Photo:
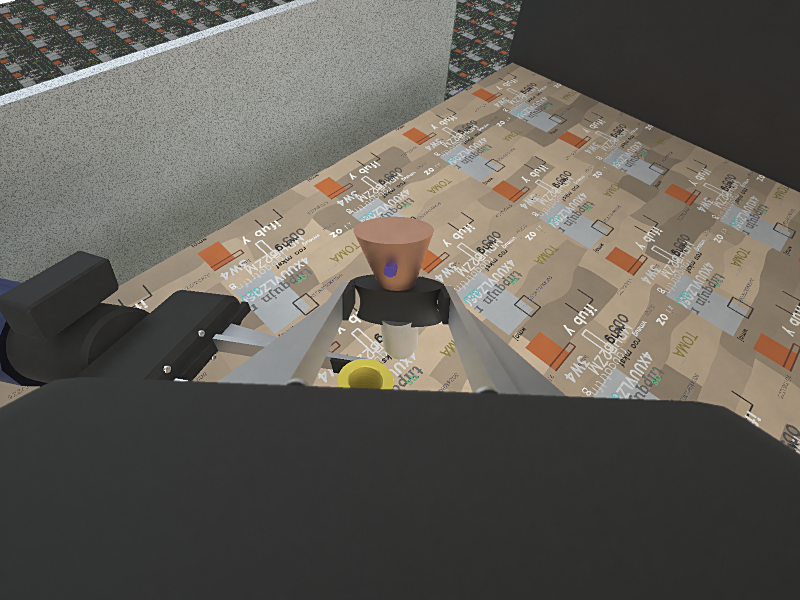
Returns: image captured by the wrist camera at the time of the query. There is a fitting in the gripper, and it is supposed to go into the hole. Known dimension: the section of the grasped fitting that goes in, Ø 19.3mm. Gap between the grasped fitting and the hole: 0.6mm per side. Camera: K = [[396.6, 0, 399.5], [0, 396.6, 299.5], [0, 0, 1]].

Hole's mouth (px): [365, 379]
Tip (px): [401, 350]
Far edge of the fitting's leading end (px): [401, 341]
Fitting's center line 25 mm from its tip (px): [398, 316]
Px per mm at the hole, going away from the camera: 1.4
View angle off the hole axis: 38.8°
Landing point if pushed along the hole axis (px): [395, 381]
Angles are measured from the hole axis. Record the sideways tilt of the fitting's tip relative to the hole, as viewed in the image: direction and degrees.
Right, 9.6°
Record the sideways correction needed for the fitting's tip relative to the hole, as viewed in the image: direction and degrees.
Left, 9.6°
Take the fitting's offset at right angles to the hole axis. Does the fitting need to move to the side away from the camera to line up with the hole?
No
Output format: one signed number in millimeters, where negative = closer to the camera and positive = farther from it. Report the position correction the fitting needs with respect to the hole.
-2.2
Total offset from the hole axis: 0.0175 m
